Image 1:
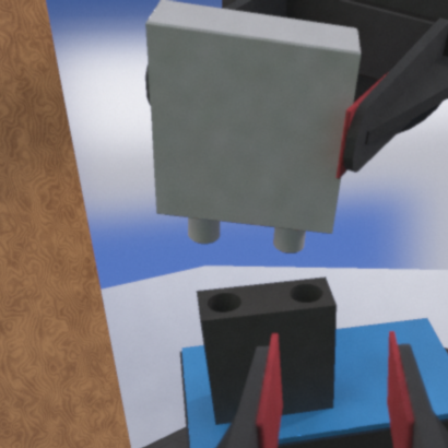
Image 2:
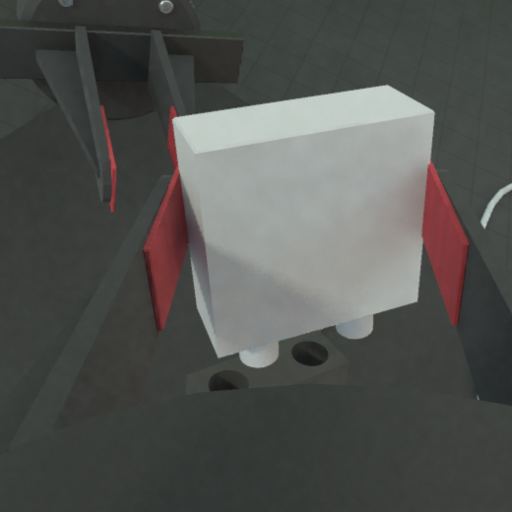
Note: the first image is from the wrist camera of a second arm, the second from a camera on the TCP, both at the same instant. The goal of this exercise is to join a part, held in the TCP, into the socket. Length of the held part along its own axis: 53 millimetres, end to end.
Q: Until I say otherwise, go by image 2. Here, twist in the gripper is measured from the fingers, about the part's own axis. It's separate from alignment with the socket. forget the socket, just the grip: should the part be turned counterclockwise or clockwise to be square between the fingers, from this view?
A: clockwise
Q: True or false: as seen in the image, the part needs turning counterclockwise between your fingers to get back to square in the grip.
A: False
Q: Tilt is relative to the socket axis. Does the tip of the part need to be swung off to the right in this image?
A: No.
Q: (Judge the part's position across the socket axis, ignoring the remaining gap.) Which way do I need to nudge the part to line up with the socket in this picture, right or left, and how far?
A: Left, 7.8 mm
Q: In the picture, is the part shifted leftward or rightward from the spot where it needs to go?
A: It's shifted rightward.
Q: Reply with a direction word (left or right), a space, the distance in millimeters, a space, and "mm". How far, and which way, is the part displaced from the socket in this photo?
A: right 7.8 mm
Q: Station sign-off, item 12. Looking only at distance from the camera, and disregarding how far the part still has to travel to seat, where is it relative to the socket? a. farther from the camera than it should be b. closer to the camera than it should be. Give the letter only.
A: b
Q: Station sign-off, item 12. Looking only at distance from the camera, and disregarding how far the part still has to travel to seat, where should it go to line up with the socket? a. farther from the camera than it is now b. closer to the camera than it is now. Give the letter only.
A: a
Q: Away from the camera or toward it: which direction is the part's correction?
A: Away from the camera.
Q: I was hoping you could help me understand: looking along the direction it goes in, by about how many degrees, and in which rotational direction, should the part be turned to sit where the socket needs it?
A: 12° counterclockwise
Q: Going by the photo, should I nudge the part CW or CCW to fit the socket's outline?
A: Nudge it 12° CCW.
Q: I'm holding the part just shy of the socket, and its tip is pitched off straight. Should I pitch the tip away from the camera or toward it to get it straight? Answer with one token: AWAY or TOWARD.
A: TOWARD
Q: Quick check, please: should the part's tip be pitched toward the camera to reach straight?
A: Yes
